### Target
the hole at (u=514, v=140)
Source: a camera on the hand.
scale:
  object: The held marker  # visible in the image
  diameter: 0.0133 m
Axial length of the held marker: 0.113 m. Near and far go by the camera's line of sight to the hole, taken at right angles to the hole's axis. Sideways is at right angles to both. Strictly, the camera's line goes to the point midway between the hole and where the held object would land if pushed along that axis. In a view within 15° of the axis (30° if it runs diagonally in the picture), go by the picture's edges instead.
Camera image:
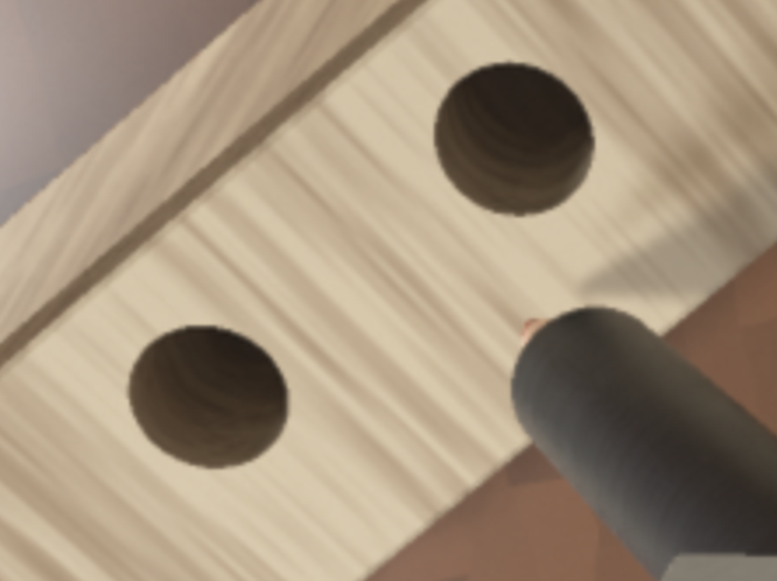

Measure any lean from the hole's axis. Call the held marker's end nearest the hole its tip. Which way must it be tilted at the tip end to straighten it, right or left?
right
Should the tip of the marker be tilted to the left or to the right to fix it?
The tip should be tilted to the right.
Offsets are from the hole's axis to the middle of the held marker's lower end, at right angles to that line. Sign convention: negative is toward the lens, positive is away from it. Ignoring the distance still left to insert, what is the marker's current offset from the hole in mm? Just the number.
14
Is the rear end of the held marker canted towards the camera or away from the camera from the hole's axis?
towards
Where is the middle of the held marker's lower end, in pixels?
(532, 326)
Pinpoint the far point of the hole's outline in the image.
(494, 212)
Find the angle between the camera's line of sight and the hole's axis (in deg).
14°
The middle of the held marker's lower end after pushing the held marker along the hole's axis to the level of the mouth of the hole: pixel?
(537, 303)
